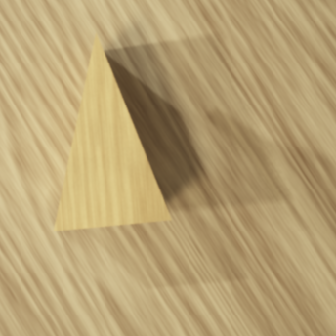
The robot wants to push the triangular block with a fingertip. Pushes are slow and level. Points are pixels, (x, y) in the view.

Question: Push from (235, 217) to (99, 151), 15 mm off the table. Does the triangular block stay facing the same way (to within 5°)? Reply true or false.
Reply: false
